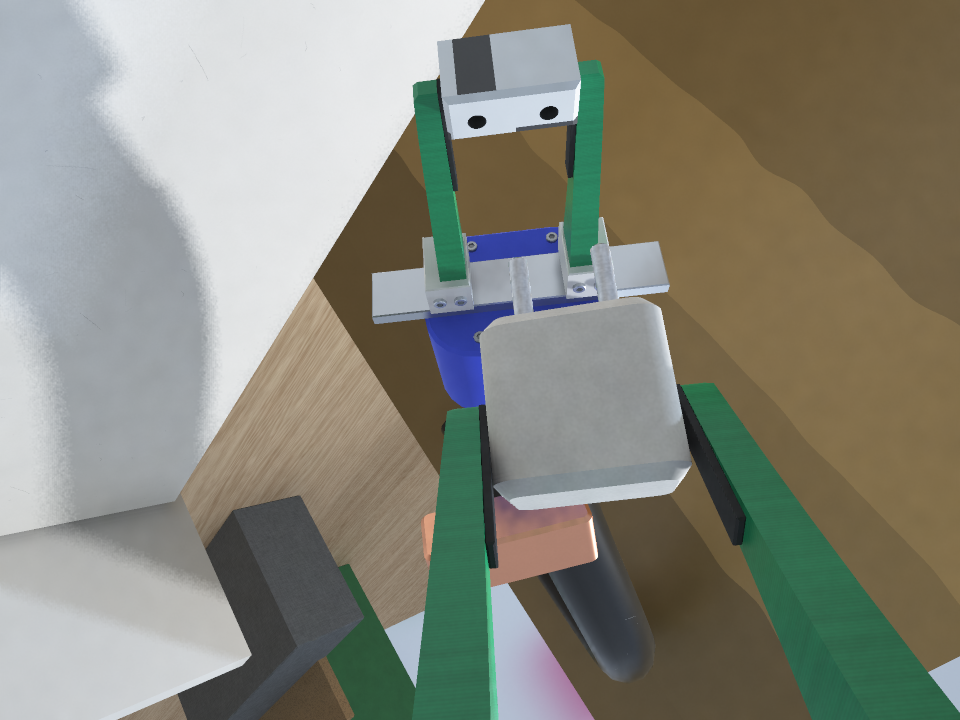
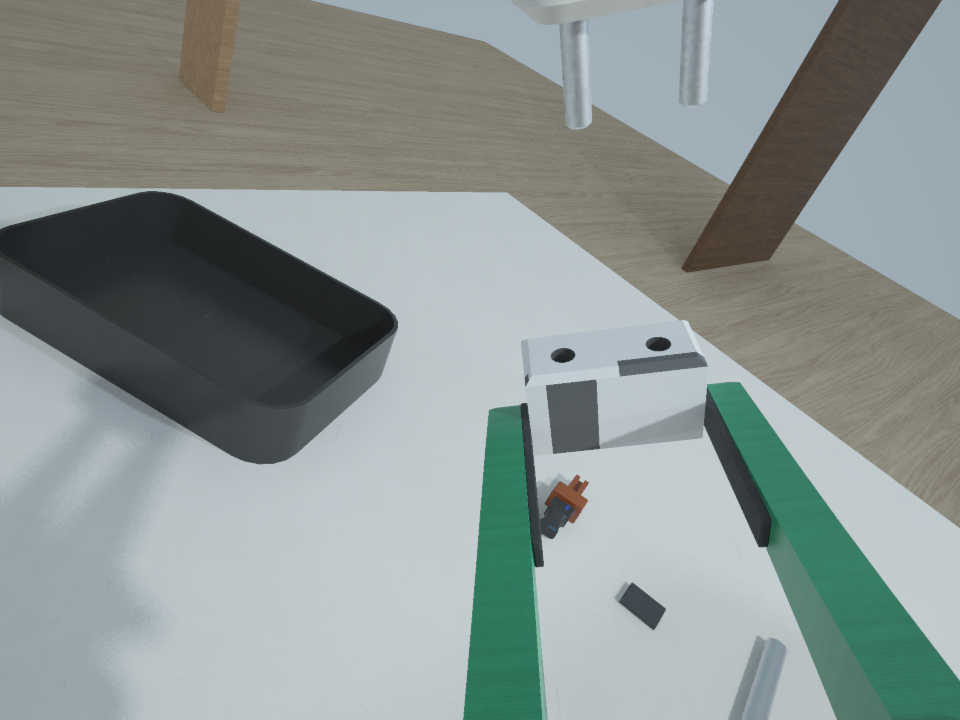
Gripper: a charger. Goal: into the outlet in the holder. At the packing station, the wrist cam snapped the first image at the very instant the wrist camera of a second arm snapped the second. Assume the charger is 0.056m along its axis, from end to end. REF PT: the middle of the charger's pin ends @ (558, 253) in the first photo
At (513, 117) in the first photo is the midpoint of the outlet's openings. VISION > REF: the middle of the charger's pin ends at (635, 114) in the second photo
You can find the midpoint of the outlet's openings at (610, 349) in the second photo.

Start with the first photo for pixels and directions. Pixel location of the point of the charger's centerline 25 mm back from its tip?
(572, 353)
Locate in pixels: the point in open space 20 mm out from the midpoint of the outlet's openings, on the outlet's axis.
(521, 179)
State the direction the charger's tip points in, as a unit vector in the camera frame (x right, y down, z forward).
[-0.08, -0.93, 0.35]
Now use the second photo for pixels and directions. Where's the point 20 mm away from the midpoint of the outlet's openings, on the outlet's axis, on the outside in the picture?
(607, 262)
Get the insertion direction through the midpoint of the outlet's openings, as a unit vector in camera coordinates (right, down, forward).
[0.15, 0.79, 0.60]
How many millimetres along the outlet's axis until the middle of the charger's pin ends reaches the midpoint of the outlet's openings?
45 mm
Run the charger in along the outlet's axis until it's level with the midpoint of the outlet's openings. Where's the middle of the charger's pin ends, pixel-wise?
(635, 335)
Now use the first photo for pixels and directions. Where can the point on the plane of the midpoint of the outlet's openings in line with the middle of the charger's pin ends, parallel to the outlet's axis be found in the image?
(535, 104)
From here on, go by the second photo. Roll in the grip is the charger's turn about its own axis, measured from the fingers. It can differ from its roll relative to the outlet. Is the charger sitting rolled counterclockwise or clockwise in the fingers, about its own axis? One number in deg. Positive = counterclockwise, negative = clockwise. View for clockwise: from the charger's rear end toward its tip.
6
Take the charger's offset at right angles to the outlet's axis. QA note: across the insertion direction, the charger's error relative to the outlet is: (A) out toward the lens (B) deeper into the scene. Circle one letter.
B
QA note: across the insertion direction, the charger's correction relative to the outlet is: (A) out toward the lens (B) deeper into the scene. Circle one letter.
A
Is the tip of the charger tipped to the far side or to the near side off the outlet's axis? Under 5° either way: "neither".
neither
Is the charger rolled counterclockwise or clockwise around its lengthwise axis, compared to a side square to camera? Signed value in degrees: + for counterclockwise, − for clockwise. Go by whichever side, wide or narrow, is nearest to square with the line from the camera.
17
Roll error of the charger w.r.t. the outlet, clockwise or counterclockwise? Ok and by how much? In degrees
6° counterclockwise
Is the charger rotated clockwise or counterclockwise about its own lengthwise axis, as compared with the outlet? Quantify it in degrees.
6° counterclockwise
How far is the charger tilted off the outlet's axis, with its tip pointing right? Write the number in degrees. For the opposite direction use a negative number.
0
